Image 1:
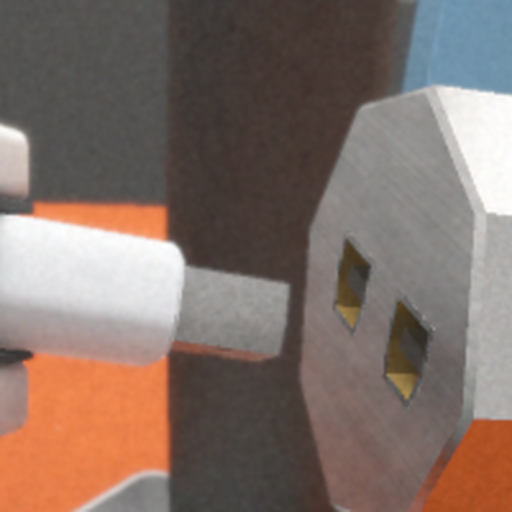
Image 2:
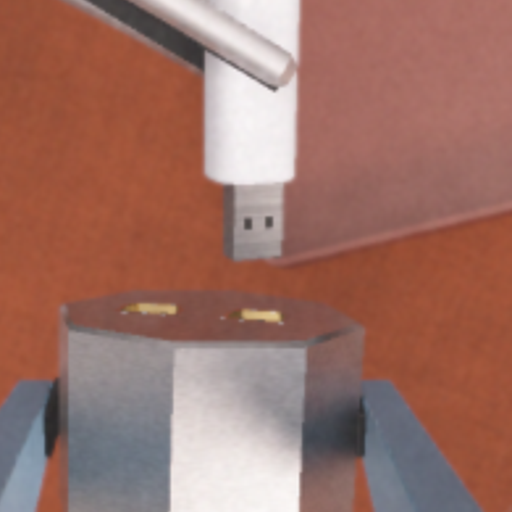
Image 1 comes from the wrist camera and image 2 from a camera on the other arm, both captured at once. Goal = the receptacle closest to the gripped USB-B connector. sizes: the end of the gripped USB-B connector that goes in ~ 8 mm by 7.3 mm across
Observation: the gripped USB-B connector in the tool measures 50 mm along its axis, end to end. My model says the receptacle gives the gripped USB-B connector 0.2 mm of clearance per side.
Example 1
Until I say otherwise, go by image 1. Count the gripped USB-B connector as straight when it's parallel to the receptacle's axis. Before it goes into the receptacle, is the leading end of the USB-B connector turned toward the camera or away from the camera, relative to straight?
away

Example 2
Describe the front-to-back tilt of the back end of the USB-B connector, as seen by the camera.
Leaning toward the camera

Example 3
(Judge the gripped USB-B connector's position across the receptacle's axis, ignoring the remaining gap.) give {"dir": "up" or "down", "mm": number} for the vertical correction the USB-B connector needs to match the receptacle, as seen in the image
{"dir": "up", "mm": 4.8}

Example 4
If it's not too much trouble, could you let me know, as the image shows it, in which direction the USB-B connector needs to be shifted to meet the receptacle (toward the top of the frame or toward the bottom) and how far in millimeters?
Toward the top of the frame, 4.8 mm

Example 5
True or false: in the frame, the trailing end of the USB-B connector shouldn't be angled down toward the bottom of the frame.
False

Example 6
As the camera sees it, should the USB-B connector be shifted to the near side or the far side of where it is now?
the far side

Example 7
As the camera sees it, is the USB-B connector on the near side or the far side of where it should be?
the near side

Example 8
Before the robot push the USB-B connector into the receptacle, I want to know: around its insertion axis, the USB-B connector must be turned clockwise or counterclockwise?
Clockwise

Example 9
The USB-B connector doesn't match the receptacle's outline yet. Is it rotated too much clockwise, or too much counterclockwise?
It's rotated too much counterclockwise.

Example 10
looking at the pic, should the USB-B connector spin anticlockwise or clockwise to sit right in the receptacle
clockwise
